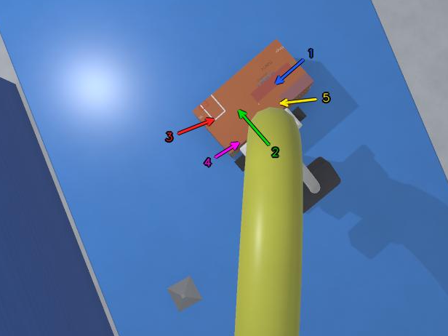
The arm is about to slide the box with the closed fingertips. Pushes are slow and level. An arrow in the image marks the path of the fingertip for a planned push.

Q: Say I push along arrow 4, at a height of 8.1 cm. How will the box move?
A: It slides, and turns counterclockwise by about 10° (seen from above).

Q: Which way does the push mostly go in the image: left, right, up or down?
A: right

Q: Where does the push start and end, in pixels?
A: From [215, 157] to [237, 143]
